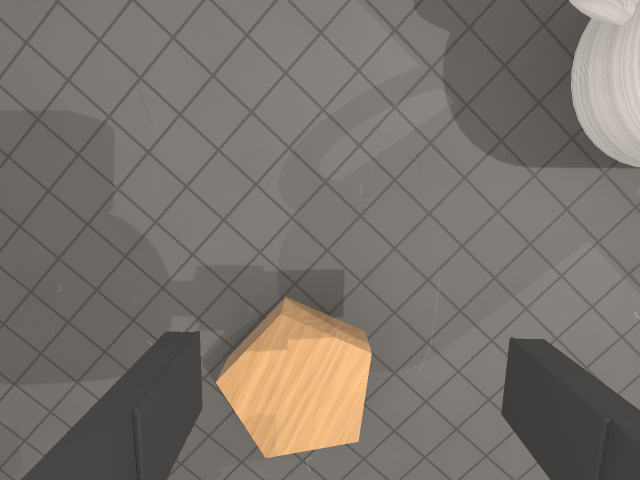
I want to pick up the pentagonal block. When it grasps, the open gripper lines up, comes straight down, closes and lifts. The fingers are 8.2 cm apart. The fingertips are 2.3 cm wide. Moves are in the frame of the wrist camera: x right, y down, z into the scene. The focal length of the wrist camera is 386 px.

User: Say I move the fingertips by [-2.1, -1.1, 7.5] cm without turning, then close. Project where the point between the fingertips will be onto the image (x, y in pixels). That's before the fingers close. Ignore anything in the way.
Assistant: [295, 293]

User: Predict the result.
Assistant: It slips out as the fingers close.
